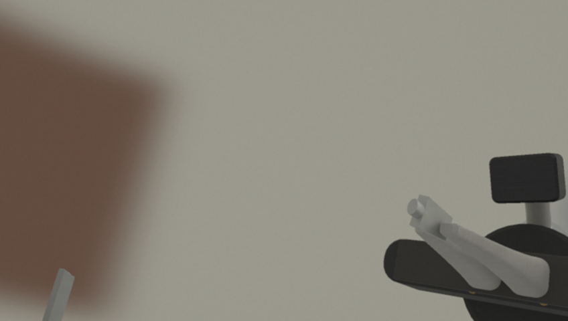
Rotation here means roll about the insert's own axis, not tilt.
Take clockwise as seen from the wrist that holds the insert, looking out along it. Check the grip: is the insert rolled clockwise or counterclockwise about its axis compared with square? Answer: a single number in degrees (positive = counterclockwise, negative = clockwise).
+10
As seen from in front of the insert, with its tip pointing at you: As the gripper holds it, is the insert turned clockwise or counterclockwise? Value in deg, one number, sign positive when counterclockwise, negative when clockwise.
-10
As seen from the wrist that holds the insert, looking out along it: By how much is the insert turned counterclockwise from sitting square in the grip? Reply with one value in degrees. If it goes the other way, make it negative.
+10
